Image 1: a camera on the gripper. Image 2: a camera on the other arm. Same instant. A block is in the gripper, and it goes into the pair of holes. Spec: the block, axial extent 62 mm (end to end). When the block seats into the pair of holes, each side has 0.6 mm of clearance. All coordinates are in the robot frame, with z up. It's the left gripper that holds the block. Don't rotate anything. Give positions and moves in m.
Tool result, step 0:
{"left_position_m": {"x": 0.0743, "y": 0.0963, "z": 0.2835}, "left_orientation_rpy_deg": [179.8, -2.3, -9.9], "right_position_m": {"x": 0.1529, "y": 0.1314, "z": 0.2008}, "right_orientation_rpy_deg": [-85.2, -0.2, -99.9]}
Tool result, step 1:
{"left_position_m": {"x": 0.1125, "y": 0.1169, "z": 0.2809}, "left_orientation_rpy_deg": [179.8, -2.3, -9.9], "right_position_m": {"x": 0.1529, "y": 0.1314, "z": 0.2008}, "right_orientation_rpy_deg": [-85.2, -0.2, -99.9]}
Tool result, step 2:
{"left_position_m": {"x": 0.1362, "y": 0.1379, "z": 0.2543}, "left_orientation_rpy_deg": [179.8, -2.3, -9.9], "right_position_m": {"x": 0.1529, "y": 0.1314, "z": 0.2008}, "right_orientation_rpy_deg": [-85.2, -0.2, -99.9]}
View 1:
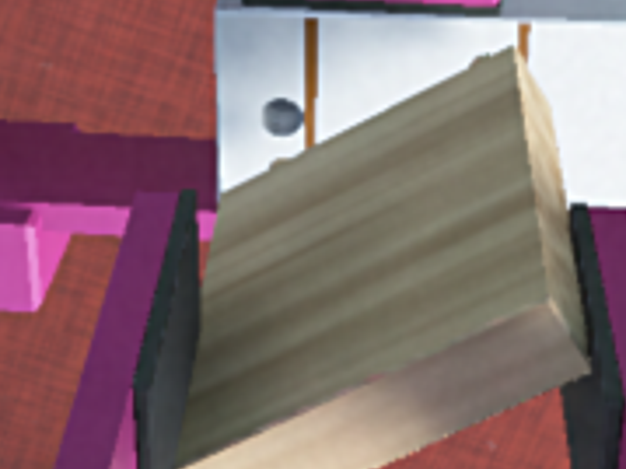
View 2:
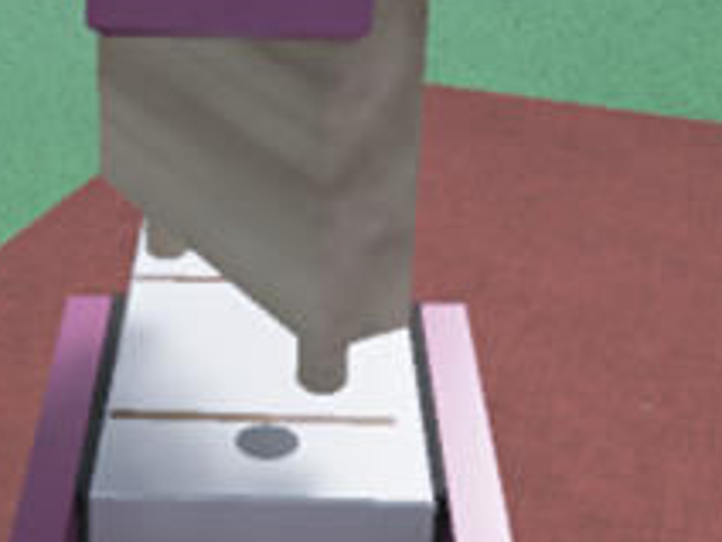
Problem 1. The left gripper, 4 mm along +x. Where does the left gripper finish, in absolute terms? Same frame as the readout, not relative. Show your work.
Now at {"x": 0.1362, "y": 0.1379, "z": 0.2543}
Move by {"x": 0.0040, "y": 0.0000, "z": 0.0000}
x: 0.1362 + 0.0040 = 0.1402
y: 0.1379 + 0.0000 = 0.1379
z: 0.2543 + 0.0000 = 0.2543
Final answer: {"x": 0.1402, "y": 0.1379, "z": 0.2543}
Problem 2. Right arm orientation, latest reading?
[-85.2, -0.2, -99.9]
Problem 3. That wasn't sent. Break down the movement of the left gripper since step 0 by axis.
{"x": 0.0619, "y": 0.0416, "z": -0.0292}
